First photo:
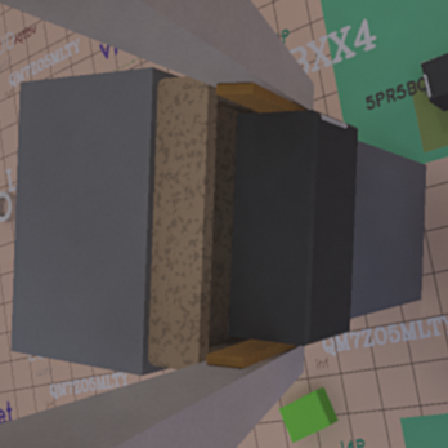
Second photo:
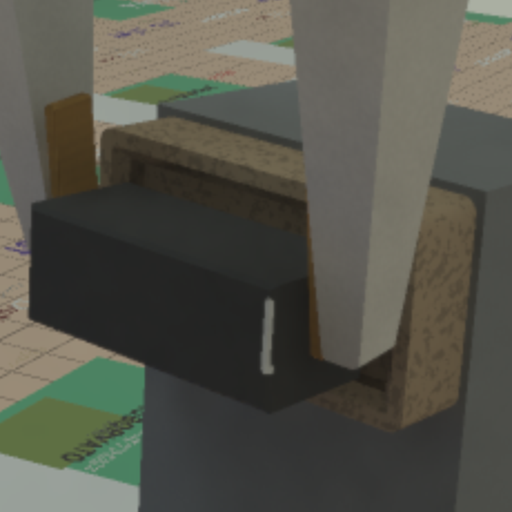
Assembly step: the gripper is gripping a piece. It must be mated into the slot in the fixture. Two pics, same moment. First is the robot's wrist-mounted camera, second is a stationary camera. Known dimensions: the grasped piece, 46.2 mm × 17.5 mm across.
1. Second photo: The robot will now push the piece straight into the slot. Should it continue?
Yes. It's lined up and straight, so push it straight in.
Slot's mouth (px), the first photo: (256, 225)
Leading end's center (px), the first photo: (257, 225)
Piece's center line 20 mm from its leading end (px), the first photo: (334, 229)
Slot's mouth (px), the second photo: (242, 272)
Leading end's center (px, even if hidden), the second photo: (241, 274)
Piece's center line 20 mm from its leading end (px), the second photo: (142, 304)
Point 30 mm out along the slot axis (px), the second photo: (89, 319)
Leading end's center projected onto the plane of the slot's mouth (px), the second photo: (242, 274)
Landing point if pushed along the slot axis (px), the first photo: (256, 225)
